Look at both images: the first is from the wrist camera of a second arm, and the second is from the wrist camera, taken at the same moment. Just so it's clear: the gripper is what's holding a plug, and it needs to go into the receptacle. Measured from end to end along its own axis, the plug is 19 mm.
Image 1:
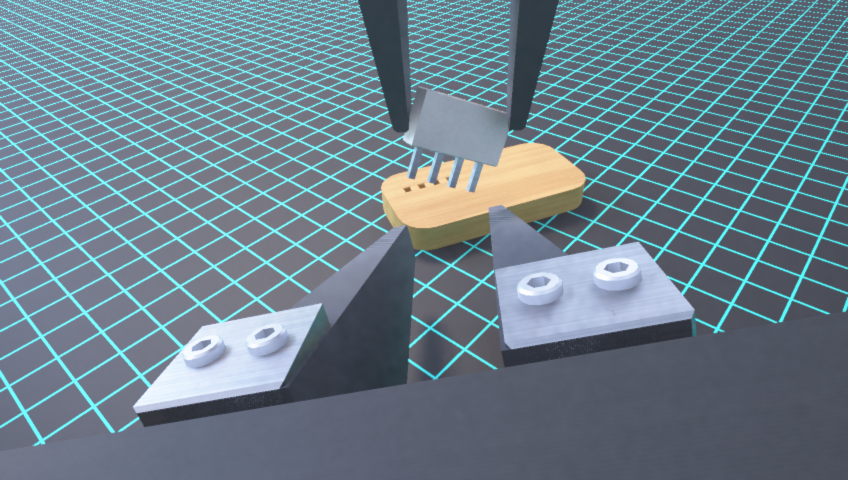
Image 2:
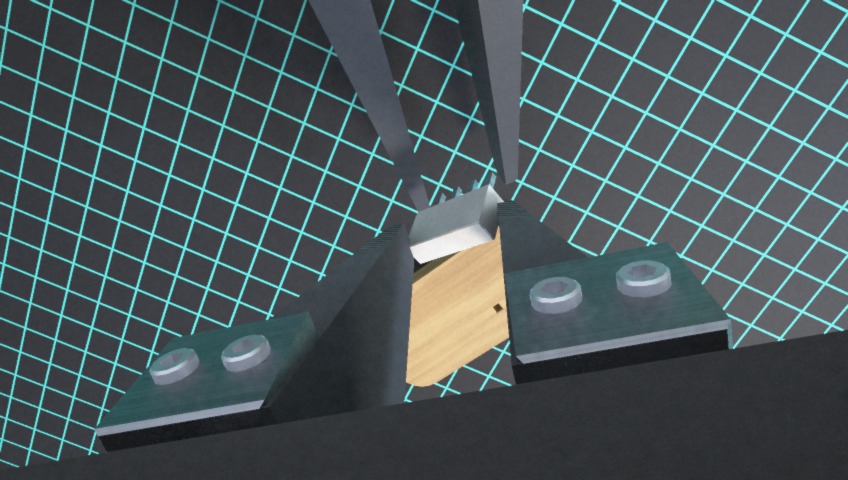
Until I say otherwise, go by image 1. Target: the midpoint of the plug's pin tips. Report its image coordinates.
[441, 184]

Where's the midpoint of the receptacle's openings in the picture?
[429, 184]

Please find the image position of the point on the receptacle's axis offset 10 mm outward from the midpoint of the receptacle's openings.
[428, 157]

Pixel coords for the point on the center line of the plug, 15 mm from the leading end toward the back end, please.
[460, 119]

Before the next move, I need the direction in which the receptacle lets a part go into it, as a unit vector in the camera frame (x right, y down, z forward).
[0.05, 0.78, 0.62]

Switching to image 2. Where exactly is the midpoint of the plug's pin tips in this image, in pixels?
[466, 186]

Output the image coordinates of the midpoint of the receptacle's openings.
[517, 295]

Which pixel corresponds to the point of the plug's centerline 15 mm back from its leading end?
[452, 230]

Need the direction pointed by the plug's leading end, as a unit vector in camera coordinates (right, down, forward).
[0.26, -0.73, 0.63]

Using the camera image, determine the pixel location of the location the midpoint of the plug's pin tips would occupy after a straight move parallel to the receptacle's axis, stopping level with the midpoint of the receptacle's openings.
[466, 156]

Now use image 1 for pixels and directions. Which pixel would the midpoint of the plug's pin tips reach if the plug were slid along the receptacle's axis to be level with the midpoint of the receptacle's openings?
[444, 280]

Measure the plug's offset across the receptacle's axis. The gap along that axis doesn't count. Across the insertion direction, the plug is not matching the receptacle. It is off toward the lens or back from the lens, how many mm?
Toward the lens, 48 mm.

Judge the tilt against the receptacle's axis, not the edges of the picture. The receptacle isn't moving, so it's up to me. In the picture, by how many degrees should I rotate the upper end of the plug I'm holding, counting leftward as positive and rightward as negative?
19°

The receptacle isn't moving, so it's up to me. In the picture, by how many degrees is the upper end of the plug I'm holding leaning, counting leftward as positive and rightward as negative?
-19°

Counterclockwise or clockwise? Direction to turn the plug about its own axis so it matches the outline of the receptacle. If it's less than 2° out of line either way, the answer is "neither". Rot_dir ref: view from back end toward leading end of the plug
Counterclockwise

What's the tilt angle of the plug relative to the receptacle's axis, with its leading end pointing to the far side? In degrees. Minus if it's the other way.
-22

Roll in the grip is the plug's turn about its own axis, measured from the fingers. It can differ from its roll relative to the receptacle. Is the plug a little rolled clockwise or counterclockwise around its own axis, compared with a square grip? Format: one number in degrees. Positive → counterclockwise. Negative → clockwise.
24

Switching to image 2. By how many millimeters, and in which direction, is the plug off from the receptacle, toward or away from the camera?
46 mm toward the camera

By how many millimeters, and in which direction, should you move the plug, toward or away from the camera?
46 mm away from the camera
